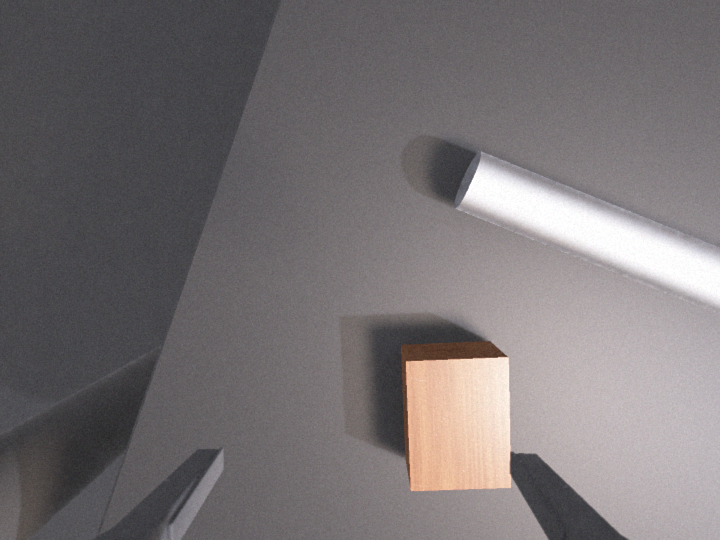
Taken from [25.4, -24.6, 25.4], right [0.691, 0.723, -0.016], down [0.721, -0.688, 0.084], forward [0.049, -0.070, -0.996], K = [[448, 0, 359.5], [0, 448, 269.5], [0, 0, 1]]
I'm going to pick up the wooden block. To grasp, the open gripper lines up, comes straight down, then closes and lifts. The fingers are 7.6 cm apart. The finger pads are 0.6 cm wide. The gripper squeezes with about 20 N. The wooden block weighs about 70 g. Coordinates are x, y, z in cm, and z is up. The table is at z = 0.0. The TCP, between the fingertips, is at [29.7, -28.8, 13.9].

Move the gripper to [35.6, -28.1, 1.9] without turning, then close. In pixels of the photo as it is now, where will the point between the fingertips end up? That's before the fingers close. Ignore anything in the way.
[452, 416]

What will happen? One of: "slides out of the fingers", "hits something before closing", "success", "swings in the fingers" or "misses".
success
